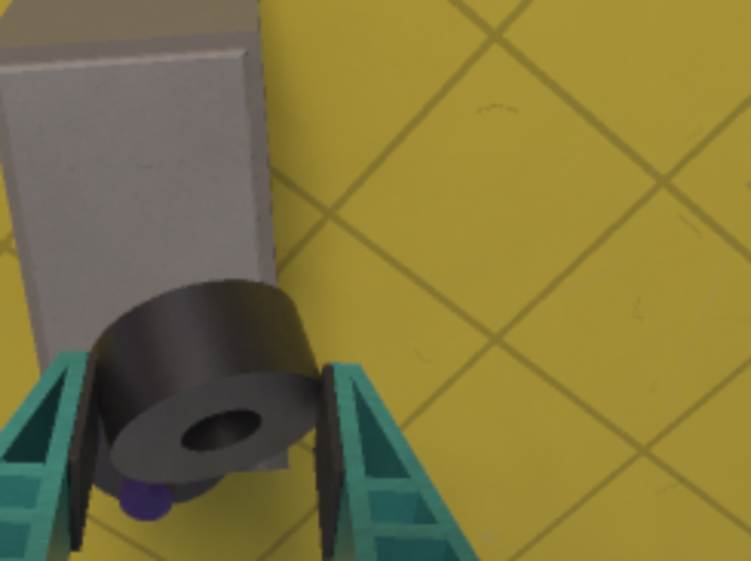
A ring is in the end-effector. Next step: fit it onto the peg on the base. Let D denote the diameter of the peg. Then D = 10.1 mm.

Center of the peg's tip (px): x=145, y=507
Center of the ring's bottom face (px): x=194, y=341
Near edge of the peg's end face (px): x=146, y=493
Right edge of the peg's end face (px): x=162, y=508
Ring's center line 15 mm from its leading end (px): x=219, y=423
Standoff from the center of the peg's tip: 10 mm
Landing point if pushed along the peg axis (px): x=196, y=309
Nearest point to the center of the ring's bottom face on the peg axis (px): x=140, y=544

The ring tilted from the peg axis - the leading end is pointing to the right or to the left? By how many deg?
Left, 19 degrees

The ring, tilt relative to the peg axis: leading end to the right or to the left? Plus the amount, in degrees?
Left, 19 degrees

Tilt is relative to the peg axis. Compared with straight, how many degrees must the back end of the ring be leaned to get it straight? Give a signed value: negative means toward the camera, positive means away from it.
-28°

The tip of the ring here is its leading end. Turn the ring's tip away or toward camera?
away

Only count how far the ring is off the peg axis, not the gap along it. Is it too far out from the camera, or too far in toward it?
Too far in toward the camera, 43 mm.

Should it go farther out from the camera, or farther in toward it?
Farther out from the camera, 43 mm.
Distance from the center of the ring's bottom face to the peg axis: 43 mm
